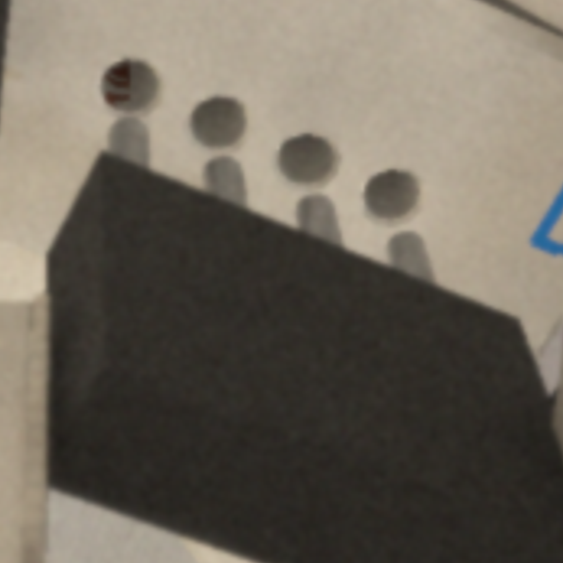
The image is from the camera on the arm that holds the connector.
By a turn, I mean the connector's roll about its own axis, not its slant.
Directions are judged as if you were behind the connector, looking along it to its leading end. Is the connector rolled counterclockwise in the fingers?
no
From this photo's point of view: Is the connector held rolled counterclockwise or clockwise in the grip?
clockwise
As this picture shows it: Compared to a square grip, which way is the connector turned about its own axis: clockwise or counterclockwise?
clockwise
